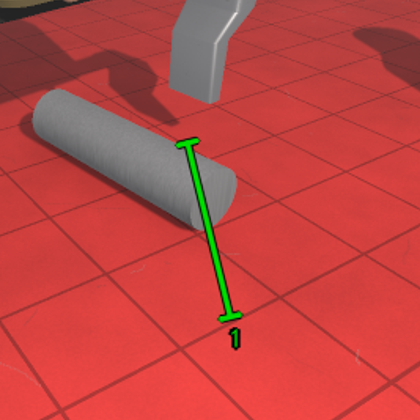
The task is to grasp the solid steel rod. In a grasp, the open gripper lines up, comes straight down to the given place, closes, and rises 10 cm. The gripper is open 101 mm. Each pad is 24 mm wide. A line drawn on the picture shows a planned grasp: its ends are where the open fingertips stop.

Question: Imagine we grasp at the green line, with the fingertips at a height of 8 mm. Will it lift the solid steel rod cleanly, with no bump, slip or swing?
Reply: No.
